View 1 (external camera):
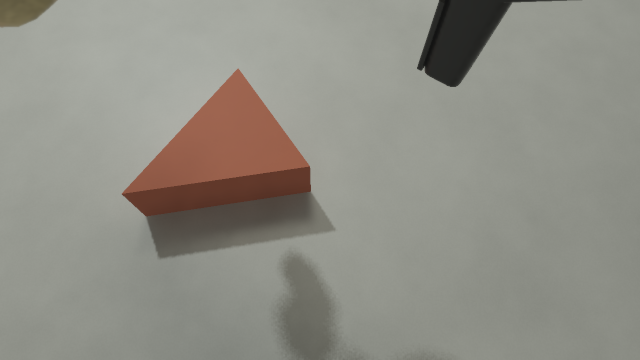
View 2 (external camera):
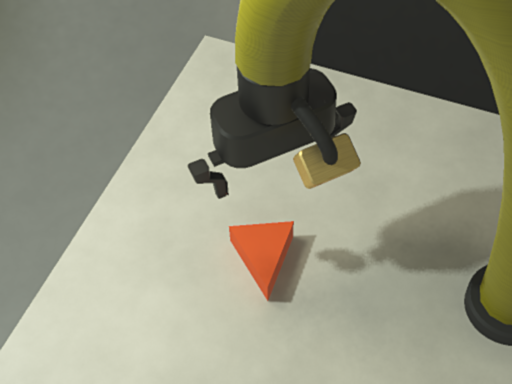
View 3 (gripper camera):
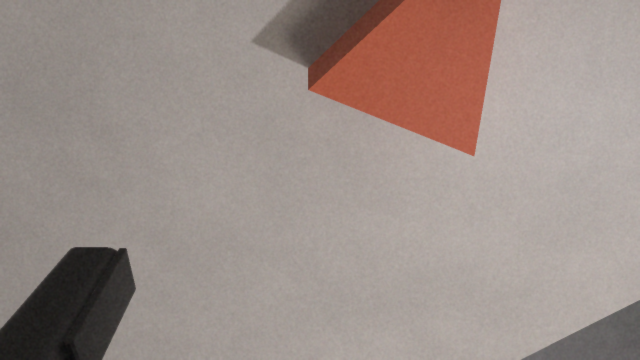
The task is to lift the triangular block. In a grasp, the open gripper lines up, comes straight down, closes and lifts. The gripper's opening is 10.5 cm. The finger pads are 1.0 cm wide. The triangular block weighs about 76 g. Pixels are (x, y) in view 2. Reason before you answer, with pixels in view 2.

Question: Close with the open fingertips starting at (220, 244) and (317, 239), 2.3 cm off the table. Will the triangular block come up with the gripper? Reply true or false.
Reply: Way in: clear.
The fingers overlap it by 0.7 cm from their tips.
Width at the pads: 5.7 cm
Once gripped, the pads press on it about 25° from head-on.
Weight: about 76 g
Center of mass: (263, 251), 0.7 cm horizontally from the middle of where it's gripped
The pads can hold that.
Answer: true
